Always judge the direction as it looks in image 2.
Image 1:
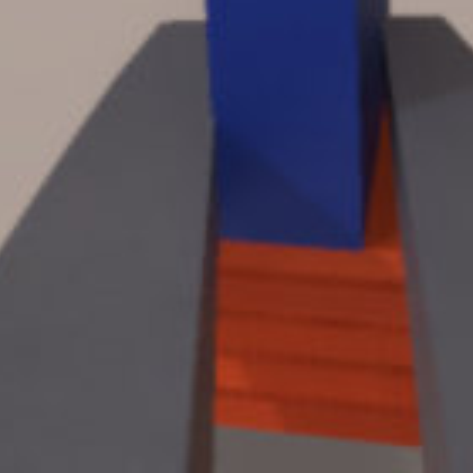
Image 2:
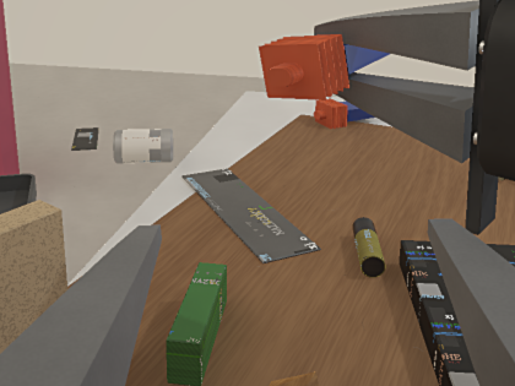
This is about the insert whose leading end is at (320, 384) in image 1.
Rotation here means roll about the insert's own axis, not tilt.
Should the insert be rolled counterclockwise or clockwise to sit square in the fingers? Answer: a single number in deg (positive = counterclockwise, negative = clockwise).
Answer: -9

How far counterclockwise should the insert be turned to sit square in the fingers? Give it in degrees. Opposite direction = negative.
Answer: -9
